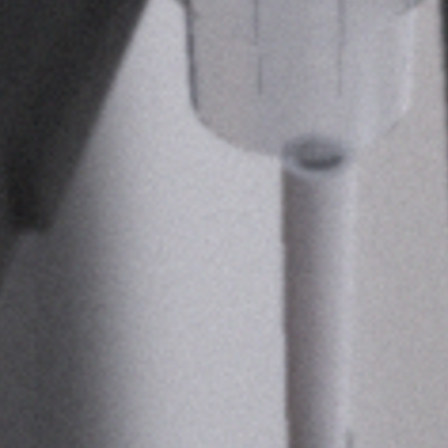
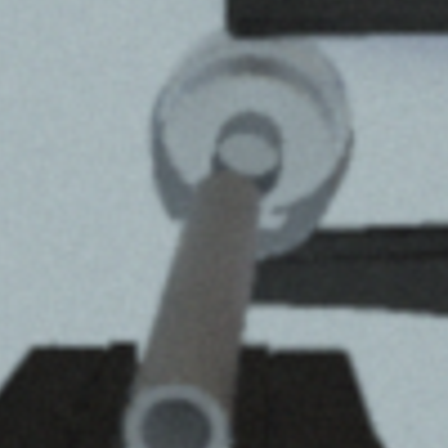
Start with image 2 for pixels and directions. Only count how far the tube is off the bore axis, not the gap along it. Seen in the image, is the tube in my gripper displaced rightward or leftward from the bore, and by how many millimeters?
Leftward, 1.3 mm
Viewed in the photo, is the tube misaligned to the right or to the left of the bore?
Left
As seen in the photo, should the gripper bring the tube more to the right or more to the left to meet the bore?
It should bring it more to the right.
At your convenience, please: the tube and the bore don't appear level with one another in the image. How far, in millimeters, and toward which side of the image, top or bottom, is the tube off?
Toward the bottom, 1.4 mm
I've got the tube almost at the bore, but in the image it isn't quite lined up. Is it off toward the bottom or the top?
bottom
